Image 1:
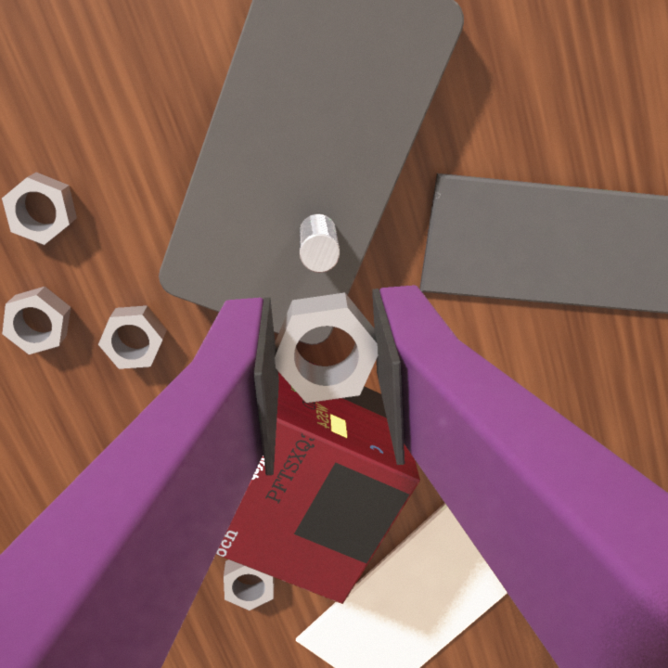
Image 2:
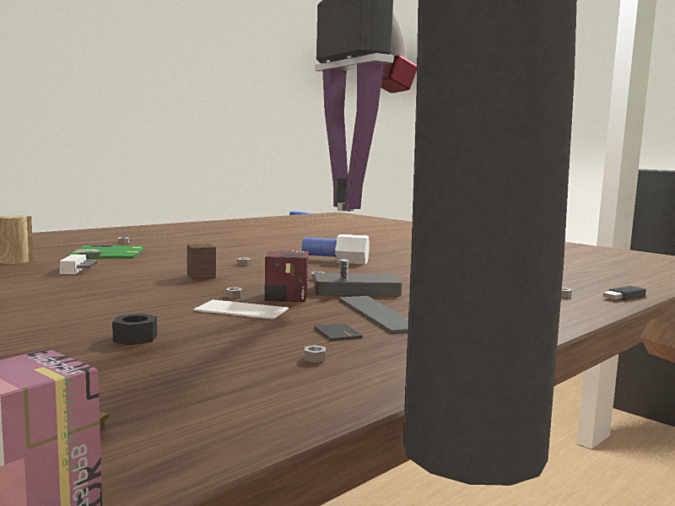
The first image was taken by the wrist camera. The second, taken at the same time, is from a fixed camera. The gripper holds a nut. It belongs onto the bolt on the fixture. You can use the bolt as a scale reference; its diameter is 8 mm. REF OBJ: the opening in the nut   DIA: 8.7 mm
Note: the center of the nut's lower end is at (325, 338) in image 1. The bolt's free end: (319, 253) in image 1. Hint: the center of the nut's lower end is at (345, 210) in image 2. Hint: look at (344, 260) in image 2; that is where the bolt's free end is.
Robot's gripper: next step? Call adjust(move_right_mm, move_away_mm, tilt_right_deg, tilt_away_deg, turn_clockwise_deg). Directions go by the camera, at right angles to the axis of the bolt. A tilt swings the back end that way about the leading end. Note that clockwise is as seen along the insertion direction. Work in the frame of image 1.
adjust(0.3, -0.2, 0, 0, 0)
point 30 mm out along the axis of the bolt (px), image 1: (324, 303)
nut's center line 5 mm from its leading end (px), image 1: (326, 351)
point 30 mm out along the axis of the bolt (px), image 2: (345, 227)
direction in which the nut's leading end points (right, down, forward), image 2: [-0.04, 0.99, 0.16]
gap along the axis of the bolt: 44.6 mm
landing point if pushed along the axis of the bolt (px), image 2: (343, 260)
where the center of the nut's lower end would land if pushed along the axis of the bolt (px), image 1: (318, 254)
